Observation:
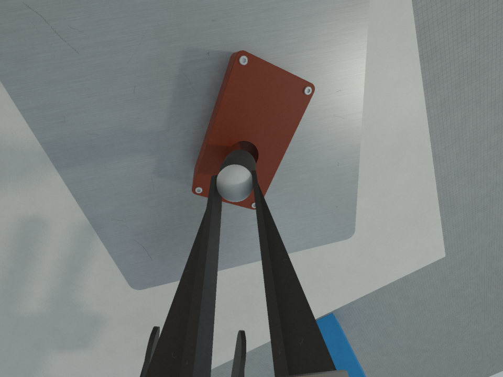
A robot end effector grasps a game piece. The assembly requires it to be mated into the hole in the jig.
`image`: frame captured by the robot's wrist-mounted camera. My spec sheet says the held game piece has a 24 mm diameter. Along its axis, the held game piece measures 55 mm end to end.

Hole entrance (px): (243, 156)
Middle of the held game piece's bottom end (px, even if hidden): (239, 165)
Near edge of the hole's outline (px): (238, 141)
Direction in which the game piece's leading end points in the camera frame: [0.02, -0.33, 0.94]
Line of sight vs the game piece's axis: 13.9°
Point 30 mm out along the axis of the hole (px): (249, 171)
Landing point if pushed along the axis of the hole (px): (238, 161)
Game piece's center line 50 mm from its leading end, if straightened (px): (250, 198)
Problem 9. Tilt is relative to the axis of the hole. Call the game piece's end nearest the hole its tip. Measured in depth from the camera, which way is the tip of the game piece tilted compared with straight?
Away from the camera
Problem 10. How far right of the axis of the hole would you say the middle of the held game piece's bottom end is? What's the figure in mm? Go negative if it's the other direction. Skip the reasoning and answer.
-5
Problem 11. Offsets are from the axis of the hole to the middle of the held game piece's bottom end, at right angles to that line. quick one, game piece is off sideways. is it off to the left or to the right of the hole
to the left
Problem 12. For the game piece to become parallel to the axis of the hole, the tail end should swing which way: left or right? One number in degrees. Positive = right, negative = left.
+7.1
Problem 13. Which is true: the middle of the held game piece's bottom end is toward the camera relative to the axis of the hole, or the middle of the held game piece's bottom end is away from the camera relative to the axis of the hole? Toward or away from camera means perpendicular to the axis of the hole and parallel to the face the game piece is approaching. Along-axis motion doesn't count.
Away
